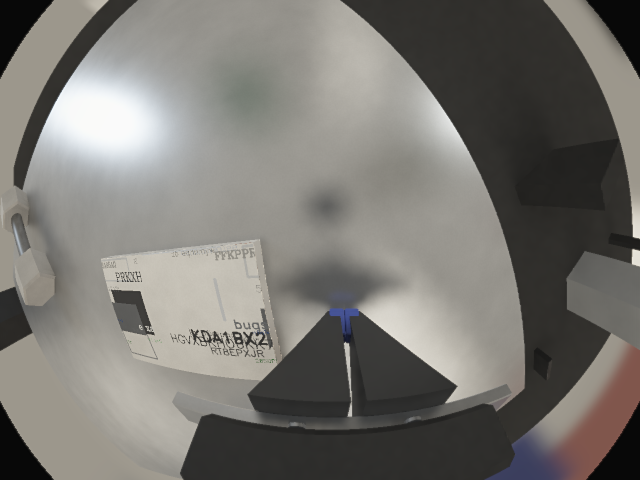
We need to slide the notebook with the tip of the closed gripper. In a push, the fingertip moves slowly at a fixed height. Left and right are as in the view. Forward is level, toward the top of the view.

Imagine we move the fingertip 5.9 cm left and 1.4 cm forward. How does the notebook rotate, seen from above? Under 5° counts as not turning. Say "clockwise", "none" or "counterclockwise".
counterclockwise

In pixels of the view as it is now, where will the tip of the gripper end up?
(233, 285)

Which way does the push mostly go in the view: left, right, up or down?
left
